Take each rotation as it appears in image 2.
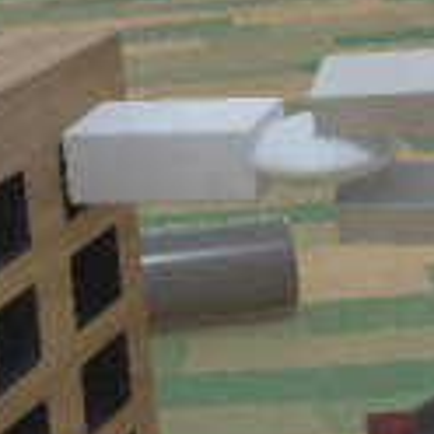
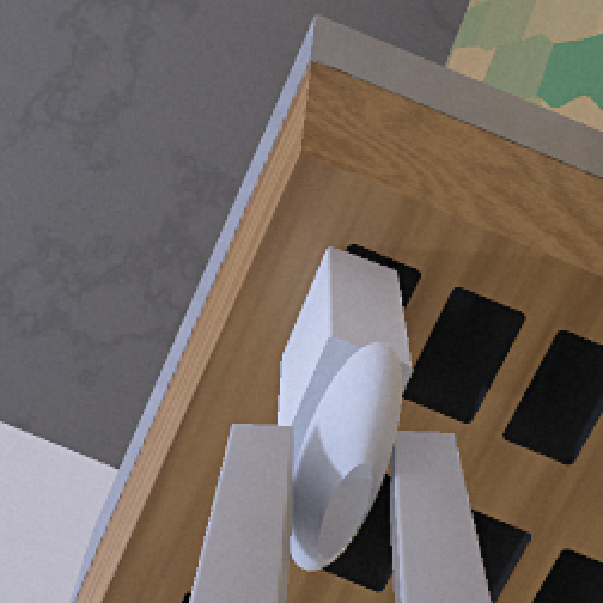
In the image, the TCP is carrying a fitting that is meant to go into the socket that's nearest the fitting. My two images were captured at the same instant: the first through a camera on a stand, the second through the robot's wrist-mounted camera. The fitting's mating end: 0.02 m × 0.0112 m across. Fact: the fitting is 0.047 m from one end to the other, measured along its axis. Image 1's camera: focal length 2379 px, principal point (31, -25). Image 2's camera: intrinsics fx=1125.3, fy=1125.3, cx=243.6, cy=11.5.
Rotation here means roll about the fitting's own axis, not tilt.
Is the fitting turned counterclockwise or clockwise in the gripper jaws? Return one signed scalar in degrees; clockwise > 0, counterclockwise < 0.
21

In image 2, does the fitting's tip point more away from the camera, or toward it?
away

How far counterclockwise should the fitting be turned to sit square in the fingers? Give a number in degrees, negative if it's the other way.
21
